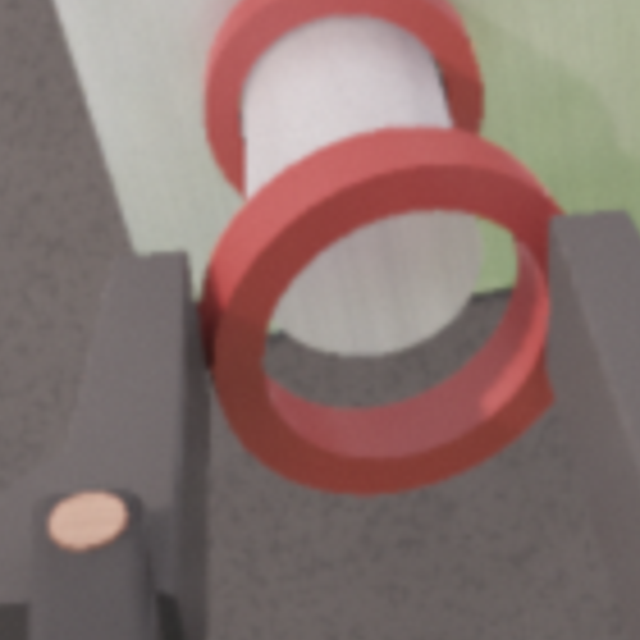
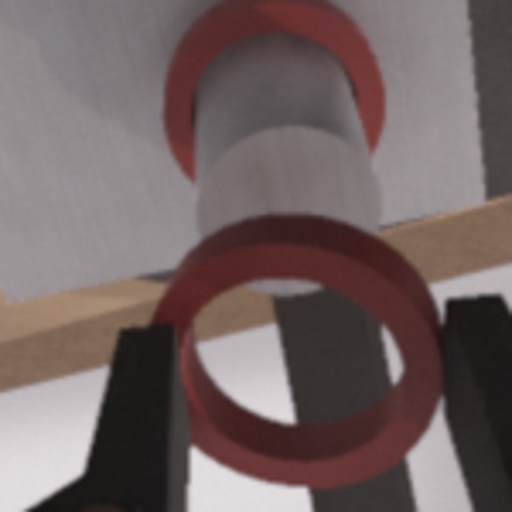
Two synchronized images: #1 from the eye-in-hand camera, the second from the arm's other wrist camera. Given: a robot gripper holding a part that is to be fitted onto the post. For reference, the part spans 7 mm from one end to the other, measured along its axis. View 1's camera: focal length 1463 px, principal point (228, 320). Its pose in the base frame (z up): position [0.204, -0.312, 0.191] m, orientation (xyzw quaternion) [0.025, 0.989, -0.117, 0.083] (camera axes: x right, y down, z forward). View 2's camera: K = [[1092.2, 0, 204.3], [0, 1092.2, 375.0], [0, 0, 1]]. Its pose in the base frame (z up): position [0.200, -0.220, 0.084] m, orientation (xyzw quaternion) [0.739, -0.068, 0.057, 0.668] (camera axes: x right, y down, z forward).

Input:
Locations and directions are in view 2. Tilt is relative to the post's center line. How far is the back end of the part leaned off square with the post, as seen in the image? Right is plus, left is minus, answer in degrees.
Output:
-12.2°
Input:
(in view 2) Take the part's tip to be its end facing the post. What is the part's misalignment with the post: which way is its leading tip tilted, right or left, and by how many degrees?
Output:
Right, 12.2 degrees
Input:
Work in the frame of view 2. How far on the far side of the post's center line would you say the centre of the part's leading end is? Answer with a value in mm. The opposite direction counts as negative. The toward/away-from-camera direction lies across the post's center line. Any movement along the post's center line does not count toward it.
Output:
7
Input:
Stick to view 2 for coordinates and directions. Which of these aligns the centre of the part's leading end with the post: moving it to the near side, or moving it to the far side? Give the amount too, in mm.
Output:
near side, 7 mm
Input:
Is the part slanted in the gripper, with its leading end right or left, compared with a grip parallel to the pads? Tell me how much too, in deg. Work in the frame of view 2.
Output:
right, 12.3°
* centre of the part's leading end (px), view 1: (381, 295)
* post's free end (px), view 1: (365, 261)
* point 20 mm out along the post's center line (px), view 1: (384, 386)
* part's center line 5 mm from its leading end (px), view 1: (399, 327)
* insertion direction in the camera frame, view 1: [0.00, -0.57, 0.82]
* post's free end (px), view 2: (288, 214)
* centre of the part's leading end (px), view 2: (298, 339)
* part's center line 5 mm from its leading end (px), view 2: (292, 364)
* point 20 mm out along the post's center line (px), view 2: (301, 300)
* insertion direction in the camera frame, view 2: [0.00, -0.58, 0.81]
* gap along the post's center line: 17 mm
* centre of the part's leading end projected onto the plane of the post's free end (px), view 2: (289, 266)
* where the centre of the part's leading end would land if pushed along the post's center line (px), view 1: (366, 197)
